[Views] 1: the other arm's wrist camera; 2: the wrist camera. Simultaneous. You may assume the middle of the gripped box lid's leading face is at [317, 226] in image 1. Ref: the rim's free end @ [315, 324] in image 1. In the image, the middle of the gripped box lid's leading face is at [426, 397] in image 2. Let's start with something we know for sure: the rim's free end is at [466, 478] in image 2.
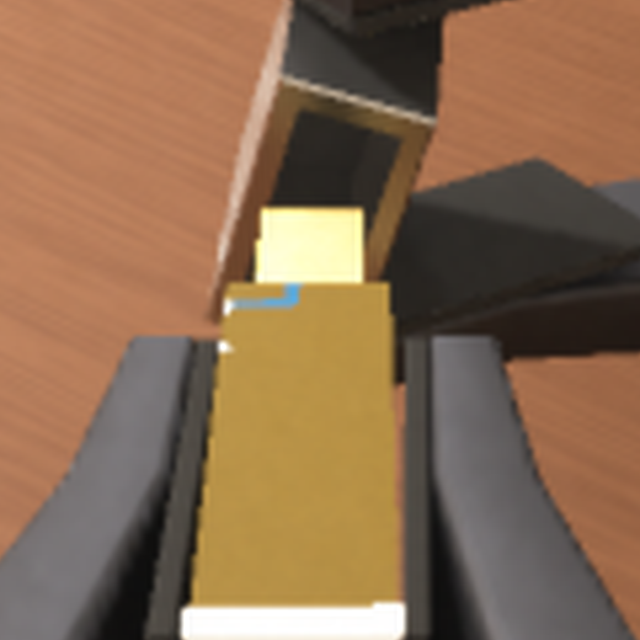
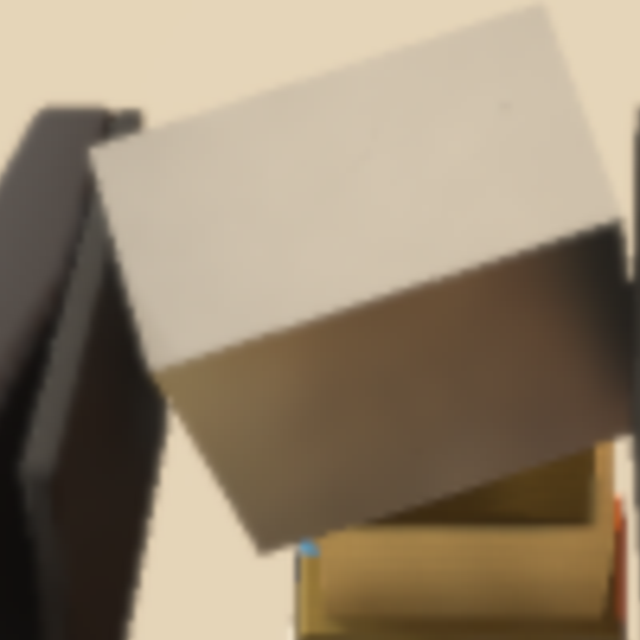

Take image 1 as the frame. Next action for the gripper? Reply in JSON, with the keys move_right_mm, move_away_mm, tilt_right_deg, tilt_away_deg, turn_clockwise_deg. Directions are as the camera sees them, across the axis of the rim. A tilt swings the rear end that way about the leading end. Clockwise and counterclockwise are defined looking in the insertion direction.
{"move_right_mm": 0.2, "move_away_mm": 2.4, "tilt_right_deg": -3, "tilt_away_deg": 7, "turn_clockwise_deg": 17}
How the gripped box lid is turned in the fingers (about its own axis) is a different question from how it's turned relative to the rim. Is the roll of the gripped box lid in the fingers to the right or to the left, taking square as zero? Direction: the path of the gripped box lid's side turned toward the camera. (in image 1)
Right
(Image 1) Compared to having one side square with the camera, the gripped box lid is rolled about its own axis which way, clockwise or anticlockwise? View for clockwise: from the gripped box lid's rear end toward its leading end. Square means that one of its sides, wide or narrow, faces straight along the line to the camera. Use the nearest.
Anticlockwise
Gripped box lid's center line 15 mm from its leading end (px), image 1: [330, 130]
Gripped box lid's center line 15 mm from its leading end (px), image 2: [391, 296]
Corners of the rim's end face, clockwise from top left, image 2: [319, 424], [613, 426], [615, 534], [316, 532]
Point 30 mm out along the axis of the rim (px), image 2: [473, 252]
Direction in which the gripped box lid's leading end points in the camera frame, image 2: [0.10, 0.41, 0.91]
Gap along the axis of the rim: 11.9 mm
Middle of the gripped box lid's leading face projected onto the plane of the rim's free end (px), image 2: [426, 478]
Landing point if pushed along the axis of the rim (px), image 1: [314, 294]
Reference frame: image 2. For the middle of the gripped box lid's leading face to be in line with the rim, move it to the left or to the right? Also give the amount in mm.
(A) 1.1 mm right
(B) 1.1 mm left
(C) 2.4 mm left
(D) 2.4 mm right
D
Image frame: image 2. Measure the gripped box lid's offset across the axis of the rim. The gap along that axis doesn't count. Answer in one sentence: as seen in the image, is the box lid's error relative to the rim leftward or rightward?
Its error is leftward.
